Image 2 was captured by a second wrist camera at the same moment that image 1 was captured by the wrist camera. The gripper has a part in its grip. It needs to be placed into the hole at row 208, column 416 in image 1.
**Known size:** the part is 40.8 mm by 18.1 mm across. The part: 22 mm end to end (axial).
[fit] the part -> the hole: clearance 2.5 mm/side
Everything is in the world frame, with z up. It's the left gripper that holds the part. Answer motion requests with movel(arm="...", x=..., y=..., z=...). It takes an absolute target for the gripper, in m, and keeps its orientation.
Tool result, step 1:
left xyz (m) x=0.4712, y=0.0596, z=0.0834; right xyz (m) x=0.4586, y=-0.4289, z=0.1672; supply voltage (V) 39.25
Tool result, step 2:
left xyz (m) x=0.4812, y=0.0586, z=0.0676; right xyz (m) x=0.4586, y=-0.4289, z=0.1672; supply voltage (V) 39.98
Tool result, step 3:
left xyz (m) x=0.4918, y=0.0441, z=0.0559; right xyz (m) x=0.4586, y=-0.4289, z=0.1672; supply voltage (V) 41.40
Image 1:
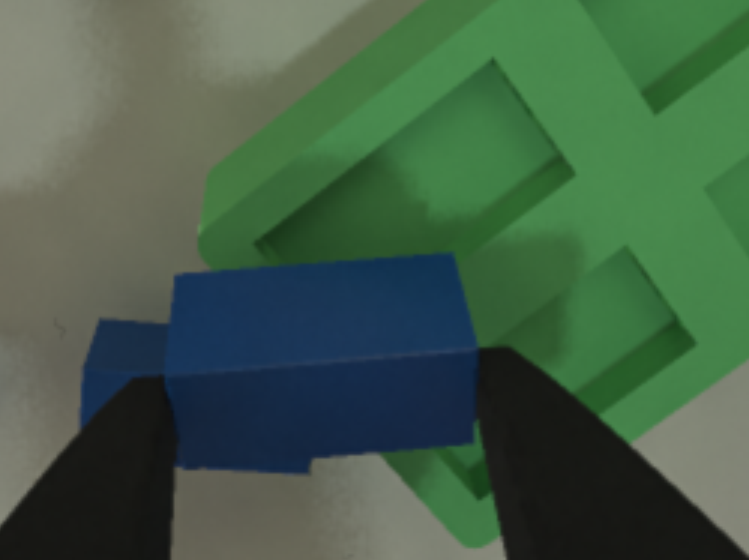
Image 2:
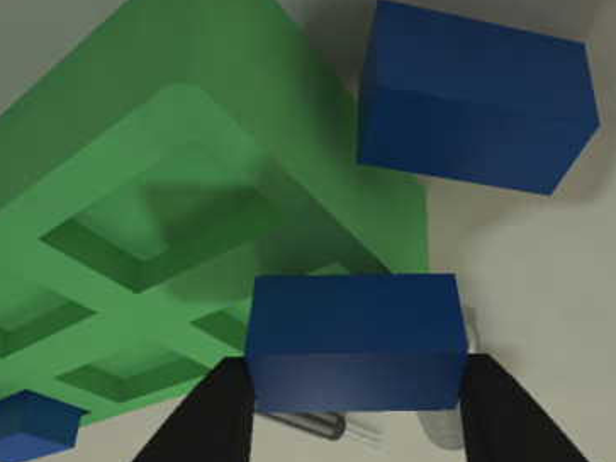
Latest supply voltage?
41.40 V
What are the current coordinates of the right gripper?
x=0.4586, y=-0.4289, z=0.1672
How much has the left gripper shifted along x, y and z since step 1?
x=0.0206, y=-0.0155, z=-0.0275
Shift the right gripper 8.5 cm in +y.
movel(arm="right", x=0.4586, y=-0.3439, z=0.1672)
